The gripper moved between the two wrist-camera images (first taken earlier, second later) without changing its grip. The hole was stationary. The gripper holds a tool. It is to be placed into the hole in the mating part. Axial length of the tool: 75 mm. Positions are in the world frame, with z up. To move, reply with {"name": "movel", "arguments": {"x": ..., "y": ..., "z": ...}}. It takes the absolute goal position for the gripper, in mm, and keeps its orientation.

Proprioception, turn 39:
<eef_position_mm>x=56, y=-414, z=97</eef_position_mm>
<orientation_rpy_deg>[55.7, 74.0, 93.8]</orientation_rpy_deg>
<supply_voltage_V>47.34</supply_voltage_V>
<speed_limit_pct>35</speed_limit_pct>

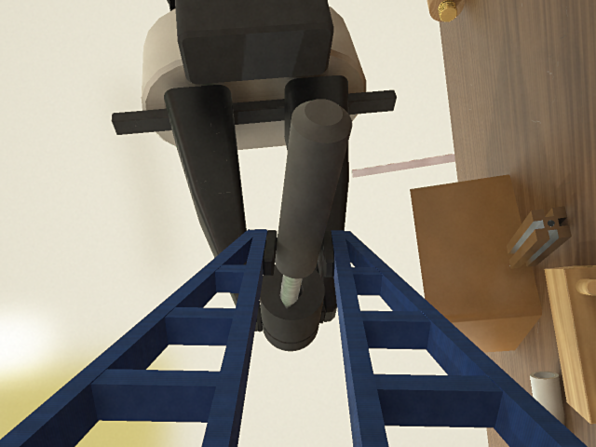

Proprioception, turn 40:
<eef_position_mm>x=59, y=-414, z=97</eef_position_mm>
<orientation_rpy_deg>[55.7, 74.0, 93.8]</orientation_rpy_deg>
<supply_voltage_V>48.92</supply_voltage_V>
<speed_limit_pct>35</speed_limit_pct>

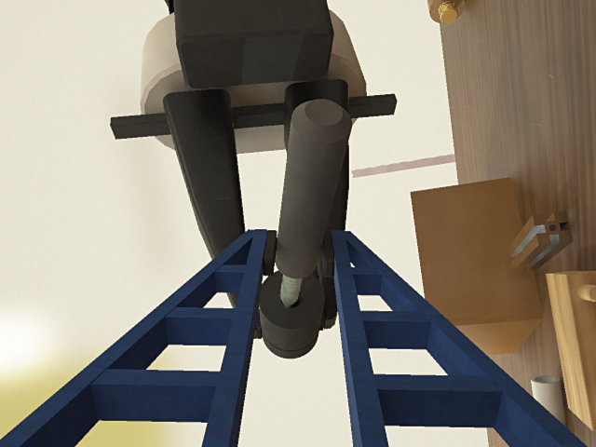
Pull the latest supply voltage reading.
48.92 V
